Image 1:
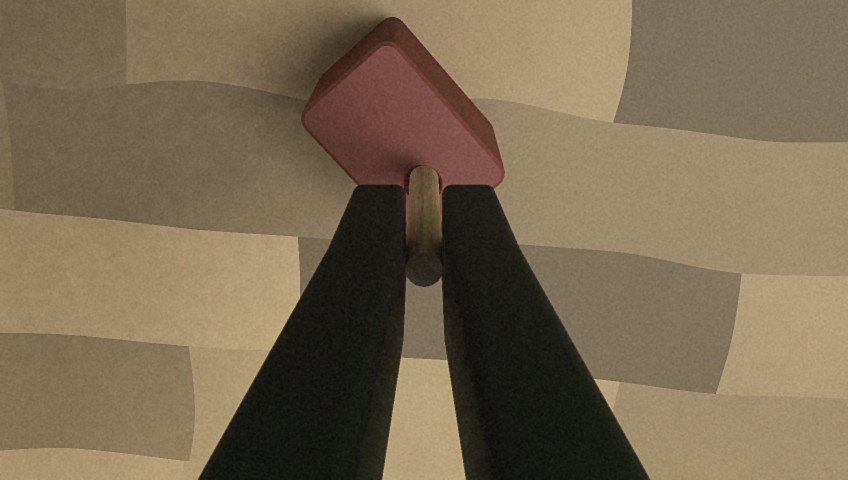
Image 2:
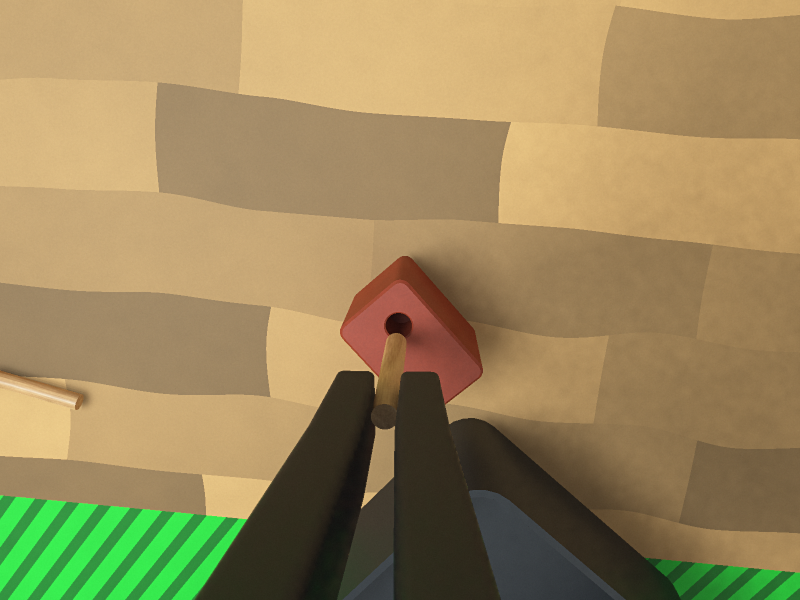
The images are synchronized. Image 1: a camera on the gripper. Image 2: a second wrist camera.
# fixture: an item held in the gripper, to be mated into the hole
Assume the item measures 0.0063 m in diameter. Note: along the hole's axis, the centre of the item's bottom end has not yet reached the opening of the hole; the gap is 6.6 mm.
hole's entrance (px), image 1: [422, 184]
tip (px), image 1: [424, 179]
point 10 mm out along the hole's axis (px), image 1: [421, 198]
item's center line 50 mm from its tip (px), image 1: [424, 265]
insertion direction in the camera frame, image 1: [0.00, -0.35, 0.94]
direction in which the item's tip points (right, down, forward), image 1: [0.00, -0.35, 0.94]
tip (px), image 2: [396, 343]
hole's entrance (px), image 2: [398, 326]
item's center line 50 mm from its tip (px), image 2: [385, 413]
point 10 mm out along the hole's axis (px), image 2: [397, 336]
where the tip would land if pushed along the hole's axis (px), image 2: [397, 336]
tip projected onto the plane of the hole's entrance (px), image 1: [424, 170]
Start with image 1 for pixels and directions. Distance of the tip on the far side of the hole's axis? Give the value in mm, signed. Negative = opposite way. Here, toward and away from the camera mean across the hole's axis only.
-3.3
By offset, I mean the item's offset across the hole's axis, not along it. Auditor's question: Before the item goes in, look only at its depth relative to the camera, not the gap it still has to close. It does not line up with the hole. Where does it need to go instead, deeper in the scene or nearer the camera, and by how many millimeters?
Deeper in the scene, 3.3 mm
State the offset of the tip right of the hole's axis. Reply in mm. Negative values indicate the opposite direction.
0.4
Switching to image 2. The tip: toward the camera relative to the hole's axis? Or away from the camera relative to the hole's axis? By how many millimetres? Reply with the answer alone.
away, 3.3 mm
